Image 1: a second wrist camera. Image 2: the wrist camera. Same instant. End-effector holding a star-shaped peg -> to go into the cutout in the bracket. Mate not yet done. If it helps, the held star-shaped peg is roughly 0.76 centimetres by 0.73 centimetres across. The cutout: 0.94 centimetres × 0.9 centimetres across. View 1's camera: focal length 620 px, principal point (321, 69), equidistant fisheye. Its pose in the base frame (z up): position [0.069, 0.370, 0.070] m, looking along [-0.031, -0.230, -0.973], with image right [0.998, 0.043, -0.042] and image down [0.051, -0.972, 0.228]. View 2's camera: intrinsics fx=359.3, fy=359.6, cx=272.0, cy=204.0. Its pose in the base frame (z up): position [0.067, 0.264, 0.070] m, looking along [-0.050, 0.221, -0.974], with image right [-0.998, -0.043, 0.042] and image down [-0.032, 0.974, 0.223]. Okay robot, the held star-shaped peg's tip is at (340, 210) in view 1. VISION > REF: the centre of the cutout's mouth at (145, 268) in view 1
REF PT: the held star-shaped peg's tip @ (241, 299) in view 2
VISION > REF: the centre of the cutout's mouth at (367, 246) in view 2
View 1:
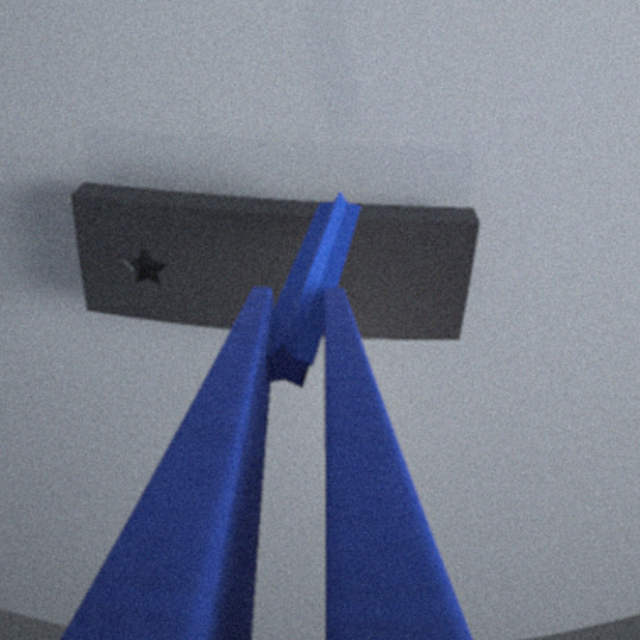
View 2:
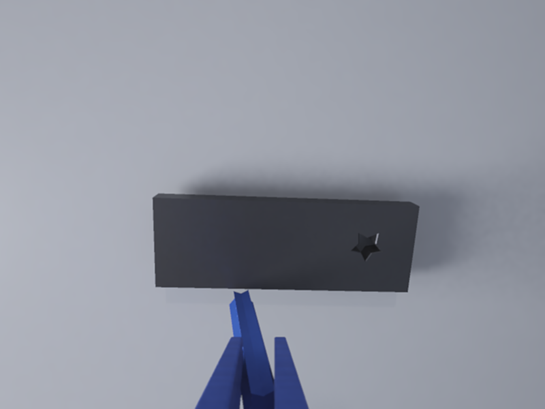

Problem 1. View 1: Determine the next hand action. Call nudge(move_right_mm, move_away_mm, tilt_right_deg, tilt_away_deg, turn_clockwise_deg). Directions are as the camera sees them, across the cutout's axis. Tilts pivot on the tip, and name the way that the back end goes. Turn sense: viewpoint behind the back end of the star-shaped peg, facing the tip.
nudge(-32.2, 28.7, 7, -3, 2)
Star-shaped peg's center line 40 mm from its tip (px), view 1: (292, 344)
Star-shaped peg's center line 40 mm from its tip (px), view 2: (259, 389)
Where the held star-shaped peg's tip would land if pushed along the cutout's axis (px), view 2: (241, 296)
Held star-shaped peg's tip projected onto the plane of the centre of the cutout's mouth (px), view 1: (340, 205)
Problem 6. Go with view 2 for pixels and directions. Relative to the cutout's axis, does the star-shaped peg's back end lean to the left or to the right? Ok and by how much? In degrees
Right, 8 deg
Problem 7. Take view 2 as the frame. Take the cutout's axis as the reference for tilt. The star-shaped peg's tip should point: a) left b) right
b
